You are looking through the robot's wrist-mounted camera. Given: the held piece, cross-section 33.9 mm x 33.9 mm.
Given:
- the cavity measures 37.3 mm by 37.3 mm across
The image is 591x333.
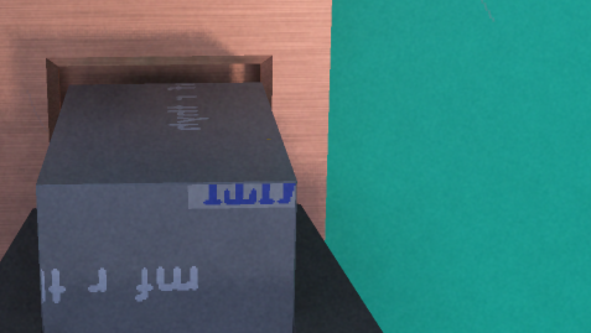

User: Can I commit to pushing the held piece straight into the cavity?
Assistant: Yes. It's lined up and straight, so push it straight in.
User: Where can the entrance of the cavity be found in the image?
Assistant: [161, 163]
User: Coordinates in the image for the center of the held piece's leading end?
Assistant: [166, 173]
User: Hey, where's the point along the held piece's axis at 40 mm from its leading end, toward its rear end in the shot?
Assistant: [167, 273]
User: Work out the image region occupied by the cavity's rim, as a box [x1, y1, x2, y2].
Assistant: [57, 65, 261, 257]
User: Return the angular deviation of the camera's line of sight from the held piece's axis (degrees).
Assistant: 21°
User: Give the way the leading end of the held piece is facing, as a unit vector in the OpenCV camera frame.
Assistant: [-0.03, -0.24, 0.97]
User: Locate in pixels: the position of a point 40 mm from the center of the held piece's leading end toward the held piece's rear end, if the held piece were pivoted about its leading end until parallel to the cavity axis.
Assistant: [167, 273]
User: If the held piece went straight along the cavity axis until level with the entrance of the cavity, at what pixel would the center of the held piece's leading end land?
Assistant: [166, 160]
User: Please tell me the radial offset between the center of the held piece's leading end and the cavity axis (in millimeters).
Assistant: 1.2 mm
